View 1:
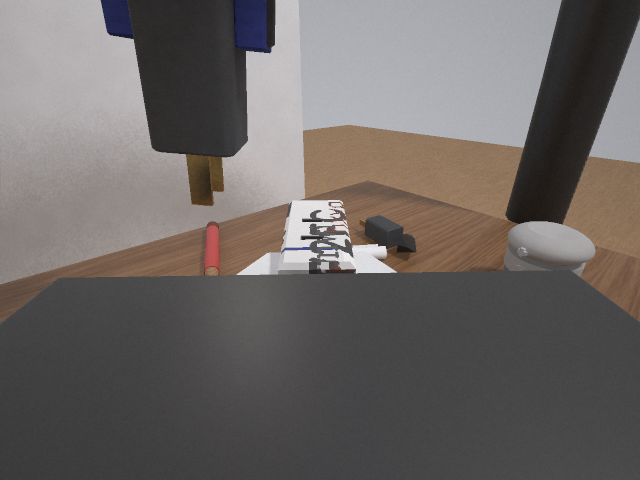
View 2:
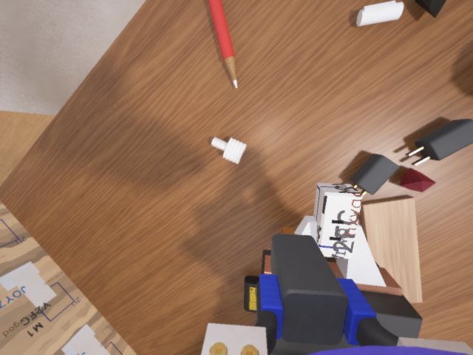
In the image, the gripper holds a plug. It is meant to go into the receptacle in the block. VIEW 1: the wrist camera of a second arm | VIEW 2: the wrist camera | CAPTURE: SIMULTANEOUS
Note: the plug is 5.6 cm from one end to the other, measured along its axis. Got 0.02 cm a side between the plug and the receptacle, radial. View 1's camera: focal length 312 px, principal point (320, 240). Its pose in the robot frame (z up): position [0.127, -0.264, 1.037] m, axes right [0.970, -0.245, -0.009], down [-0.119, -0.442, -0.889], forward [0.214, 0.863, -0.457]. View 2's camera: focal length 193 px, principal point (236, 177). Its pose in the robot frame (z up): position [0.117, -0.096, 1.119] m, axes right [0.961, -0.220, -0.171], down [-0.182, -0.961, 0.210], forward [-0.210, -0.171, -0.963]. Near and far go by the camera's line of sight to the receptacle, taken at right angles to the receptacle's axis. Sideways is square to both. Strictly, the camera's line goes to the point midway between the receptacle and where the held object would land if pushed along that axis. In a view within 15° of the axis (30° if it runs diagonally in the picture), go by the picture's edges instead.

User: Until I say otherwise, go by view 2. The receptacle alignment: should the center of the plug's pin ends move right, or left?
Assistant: Right
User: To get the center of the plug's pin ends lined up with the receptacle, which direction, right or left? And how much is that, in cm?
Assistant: Right, 3.1 cm
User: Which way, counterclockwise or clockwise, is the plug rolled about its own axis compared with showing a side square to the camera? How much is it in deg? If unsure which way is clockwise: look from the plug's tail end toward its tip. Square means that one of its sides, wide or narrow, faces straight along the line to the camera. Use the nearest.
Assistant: Clockwise, 19°
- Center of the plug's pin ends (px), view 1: (209, 197)
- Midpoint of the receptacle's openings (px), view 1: (312, 228)
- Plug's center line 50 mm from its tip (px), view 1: (192, 11)
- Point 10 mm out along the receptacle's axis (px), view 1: (311, 202)
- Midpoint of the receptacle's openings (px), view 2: (336, 230)
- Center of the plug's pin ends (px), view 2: (286, 236)
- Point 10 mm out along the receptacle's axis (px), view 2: (341, 239)
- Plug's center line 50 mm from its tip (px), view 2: (308, 305)
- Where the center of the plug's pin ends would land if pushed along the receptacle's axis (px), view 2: (285, 227)
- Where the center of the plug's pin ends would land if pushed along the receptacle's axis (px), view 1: (215, 230)
